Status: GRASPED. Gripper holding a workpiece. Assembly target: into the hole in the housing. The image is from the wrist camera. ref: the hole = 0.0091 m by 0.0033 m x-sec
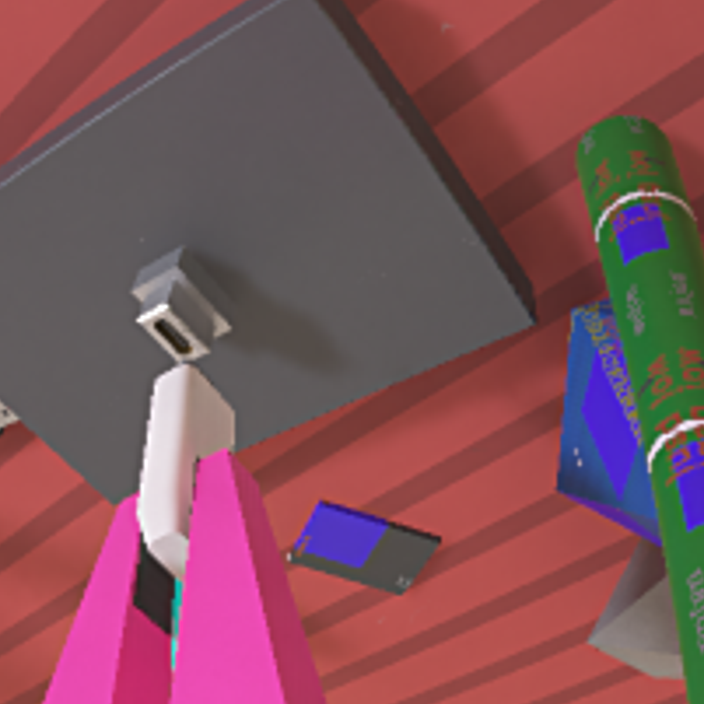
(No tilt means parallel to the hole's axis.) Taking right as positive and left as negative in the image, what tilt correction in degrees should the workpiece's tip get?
6°

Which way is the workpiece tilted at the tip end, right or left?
Left

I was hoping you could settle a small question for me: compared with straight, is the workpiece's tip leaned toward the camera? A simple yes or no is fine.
No

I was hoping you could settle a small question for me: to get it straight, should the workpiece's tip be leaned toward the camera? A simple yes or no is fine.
Yes

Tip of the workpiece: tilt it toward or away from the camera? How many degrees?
Toward, 7°

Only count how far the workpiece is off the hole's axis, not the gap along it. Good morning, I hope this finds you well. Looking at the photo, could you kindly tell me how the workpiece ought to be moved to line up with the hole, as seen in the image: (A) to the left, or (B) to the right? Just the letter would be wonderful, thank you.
A

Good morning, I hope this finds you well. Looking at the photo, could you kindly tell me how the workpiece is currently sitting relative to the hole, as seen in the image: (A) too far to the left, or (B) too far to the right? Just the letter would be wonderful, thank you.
B
